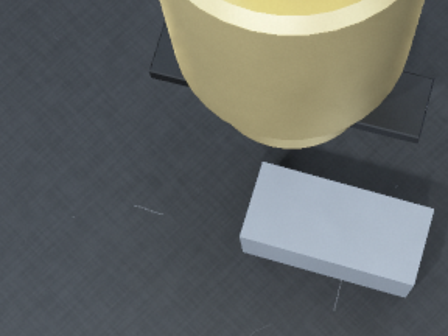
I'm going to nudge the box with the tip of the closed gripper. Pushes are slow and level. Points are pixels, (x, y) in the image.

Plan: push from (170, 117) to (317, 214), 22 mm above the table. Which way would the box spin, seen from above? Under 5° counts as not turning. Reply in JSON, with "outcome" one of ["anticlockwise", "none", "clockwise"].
{"outcome": "none"}
